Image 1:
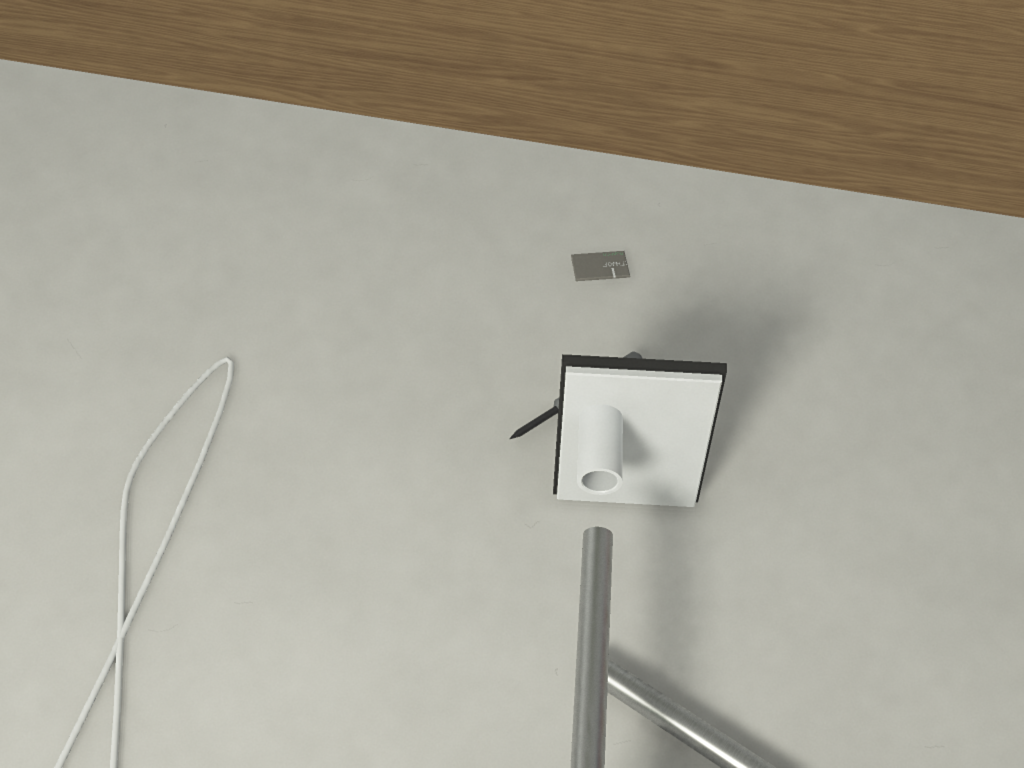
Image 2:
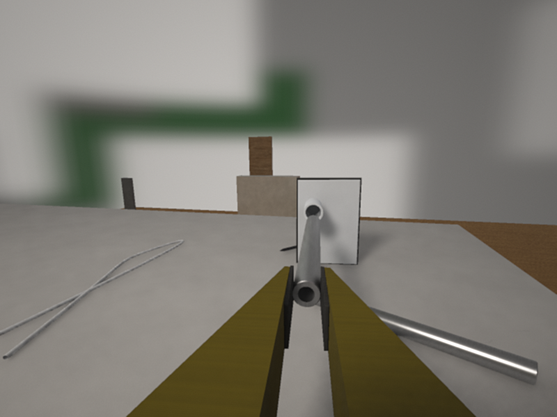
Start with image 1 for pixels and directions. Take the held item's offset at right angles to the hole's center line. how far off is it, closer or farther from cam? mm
farther, 3.8 mm
